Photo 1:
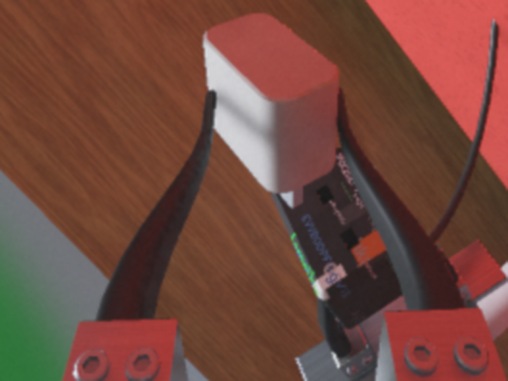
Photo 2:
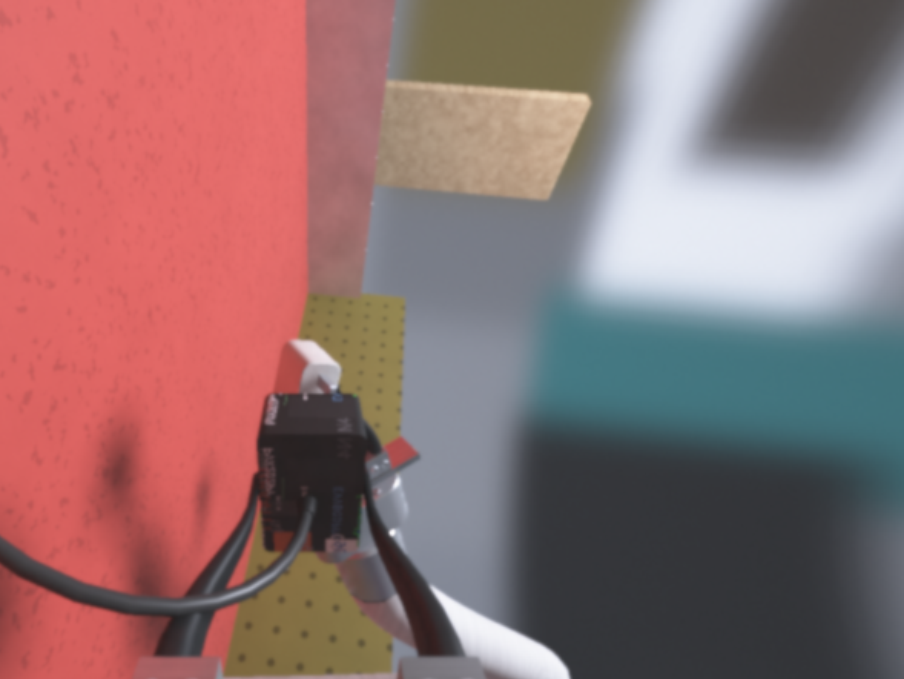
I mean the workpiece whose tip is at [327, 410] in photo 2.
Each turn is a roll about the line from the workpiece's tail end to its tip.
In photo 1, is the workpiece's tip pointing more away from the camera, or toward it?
Away
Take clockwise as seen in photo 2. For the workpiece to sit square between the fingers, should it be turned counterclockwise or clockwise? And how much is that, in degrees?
32° counterclockwise
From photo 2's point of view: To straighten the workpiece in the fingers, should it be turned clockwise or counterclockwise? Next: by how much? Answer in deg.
32° counterclockwise
